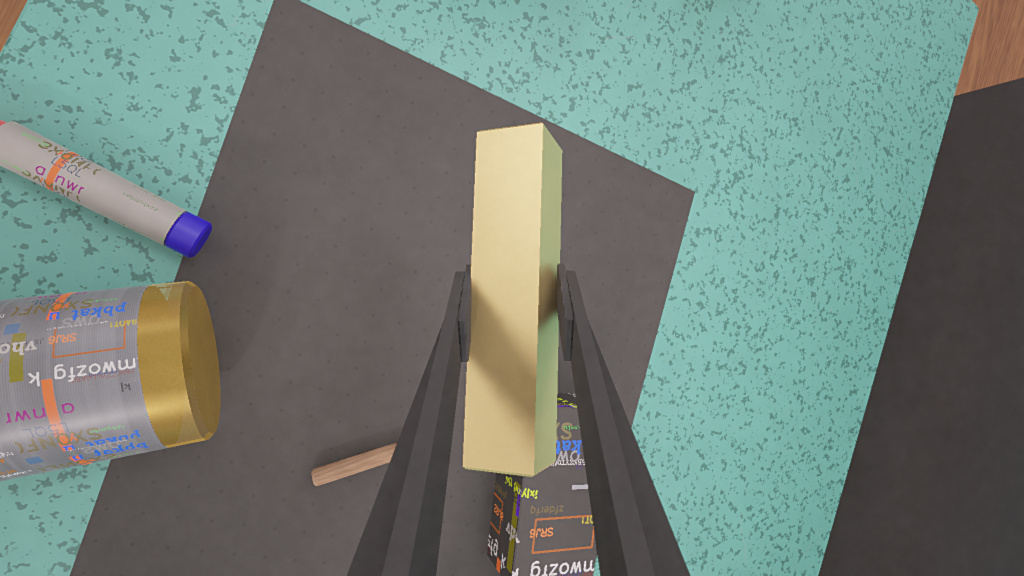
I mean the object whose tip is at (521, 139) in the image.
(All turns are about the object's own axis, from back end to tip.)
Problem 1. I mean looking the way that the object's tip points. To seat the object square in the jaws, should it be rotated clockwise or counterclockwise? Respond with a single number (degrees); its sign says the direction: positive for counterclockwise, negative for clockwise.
-20
